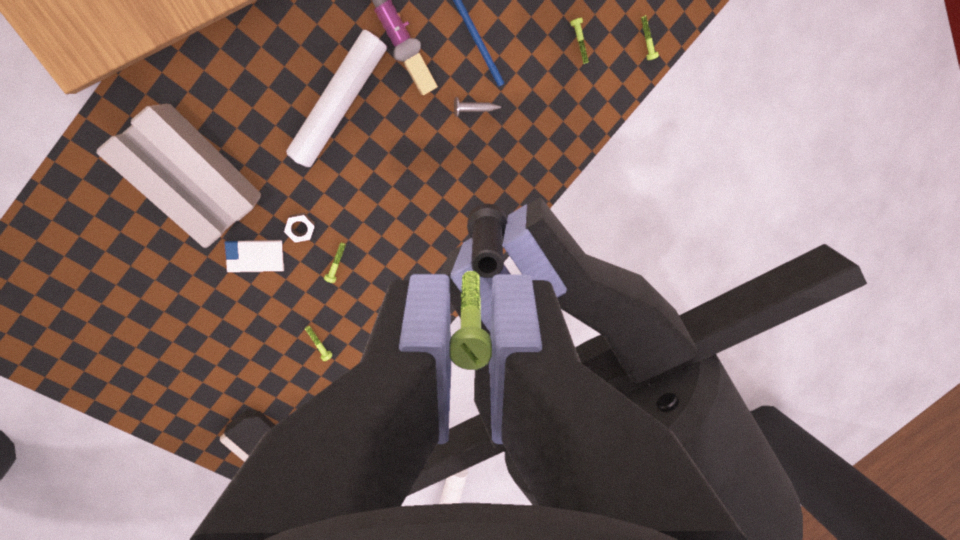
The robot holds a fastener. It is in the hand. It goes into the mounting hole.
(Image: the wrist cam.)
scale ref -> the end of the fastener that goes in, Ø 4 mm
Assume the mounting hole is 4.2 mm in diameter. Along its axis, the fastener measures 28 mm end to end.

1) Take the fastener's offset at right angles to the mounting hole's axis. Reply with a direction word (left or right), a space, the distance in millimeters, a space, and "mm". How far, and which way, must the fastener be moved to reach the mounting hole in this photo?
right 4 mm
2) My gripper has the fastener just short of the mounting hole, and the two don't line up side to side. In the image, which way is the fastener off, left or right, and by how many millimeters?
Left, 4 mm
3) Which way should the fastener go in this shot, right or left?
It should go right.
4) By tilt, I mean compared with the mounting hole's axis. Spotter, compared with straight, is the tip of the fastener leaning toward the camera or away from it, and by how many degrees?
Away from the camera, 2°
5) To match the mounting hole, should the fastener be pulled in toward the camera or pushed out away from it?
Pulled in
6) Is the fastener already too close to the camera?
No
